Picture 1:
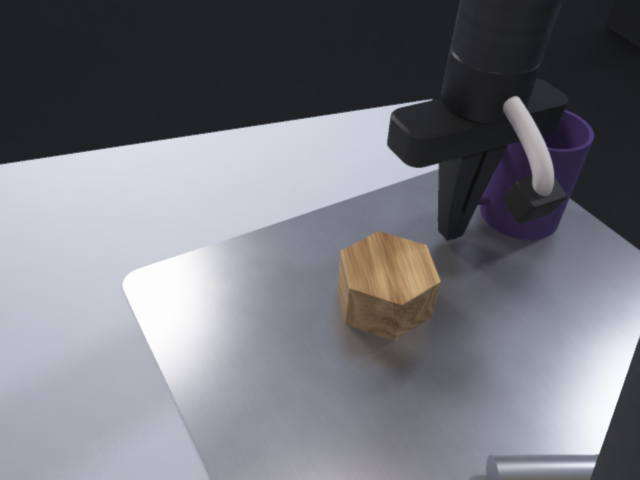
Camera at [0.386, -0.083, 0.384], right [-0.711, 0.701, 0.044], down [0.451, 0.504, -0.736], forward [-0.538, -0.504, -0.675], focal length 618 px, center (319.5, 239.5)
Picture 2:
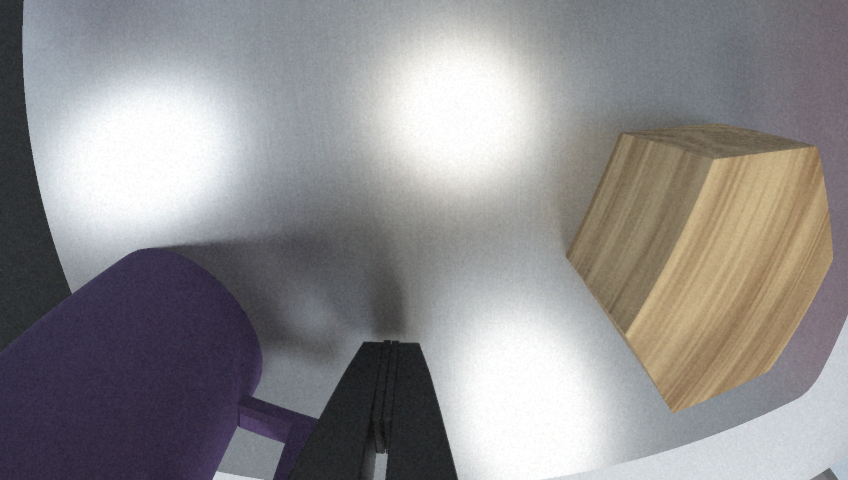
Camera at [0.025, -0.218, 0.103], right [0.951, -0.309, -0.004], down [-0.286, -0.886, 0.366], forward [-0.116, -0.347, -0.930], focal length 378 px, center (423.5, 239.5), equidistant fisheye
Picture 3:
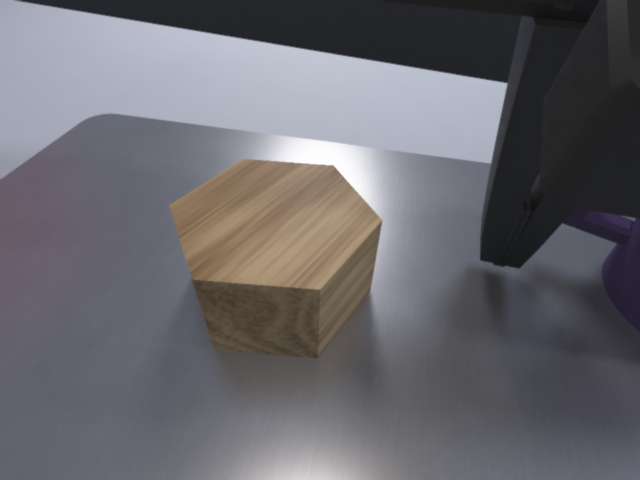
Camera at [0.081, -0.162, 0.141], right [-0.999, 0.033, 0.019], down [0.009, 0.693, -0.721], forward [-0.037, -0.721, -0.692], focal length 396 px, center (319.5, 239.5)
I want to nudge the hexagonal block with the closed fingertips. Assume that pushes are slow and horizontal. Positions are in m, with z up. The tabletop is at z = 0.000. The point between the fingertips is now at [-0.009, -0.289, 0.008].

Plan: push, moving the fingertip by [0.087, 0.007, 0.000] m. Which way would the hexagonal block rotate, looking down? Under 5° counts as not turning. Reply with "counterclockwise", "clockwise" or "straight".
straight
